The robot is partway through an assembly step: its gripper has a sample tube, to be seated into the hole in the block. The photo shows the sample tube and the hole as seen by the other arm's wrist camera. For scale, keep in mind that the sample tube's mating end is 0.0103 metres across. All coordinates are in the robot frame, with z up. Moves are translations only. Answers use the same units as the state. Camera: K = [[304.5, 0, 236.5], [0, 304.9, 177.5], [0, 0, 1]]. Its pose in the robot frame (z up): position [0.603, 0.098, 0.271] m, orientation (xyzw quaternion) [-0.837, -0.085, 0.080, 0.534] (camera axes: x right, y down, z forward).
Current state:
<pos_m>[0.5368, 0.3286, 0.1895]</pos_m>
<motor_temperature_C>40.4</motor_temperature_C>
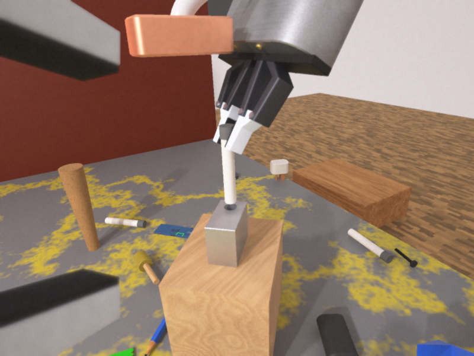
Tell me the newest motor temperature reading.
40.4 C
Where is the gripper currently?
[0.5368, 0.3286, 0.1895]
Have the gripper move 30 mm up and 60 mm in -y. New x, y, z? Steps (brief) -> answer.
Now at [0.5368, 0.3286, 0.1895]
Move by [0.0000, -0.0600, 0.0300]
x: 0.5368 + 0.0000 = 0.5368
y: 0.3286 - 0.0600 = 0.2686
z: 0.1895 + 0.0300 = 0.2195
Final answer: [0.5368, 0.2686, 0.2195]
